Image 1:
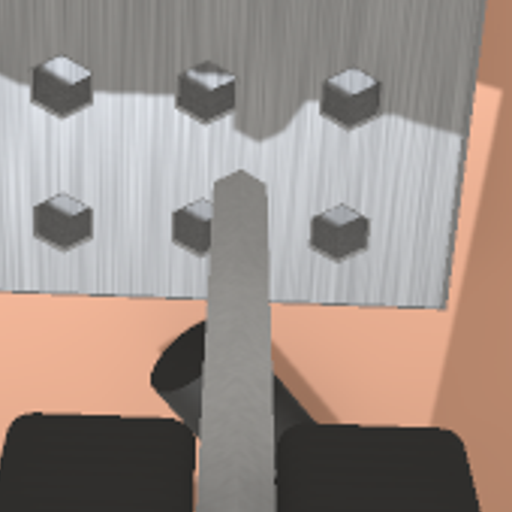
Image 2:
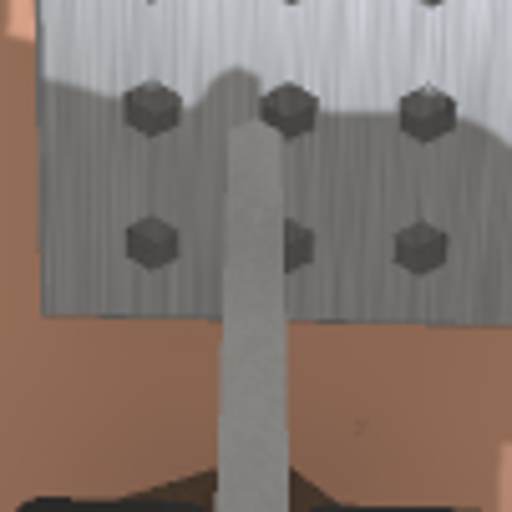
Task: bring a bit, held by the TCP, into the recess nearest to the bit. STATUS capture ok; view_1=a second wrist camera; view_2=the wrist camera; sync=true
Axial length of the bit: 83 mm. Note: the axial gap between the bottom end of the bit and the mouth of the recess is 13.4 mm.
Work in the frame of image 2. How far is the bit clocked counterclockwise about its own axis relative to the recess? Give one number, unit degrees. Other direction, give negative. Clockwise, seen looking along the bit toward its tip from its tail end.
0
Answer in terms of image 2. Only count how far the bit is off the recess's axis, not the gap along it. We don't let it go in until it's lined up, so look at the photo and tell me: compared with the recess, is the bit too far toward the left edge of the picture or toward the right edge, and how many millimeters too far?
Toward the left edge, 3 mm
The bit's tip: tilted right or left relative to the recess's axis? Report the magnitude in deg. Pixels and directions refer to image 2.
0°
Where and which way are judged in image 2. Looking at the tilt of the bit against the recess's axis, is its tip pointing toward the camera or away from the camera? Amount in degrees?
toward, 9°
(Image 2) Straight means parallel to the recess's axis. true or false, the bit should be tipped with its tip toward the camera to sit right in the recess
false
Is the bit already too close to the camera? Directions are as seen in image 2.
Yes
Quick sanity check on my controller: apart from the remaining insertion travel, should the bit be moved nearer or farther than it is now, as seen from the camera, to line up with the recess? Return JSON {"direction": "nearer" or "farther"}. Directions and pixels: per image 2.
{"direction": "farther"}
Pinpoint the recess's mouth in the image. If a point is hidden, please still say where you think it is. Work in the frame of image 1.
(206, 93)
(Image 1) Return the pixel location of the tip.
(239, 196)
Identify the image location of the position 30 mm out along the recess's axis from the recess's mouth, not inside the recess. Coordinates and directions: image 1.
(199, 272)
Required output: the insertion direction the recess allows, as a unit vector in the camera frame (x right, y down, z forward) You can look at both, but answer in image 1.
[0.01, -0.58, 0.81]
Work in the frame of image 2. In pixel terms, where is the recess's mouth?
(288, 113)
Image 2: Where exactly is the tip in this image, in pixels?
(254, 142)
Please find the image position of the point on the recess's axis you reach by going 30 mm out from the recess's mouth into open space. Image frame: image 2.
(293, 265)
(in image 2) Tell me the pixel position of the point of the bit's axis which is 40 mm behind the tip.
(252, 492)
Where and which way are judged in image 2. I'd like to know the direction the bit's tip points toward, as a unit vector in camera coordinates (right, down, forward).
[0.02, -0.40, 0.92]
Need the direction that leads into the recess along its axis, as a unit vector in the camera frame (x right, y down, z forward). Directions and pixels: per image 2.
[0.03, -0.24, 0.97]
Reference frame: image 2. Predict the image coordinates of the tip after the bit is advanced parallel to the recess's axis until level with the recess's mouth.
(256, 84)
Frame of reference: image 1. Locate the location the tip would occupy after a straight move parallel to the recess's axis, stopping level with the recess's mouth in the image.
(240, 123)
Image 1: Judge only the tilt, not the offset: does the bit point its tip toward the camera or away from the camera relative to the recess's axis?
away
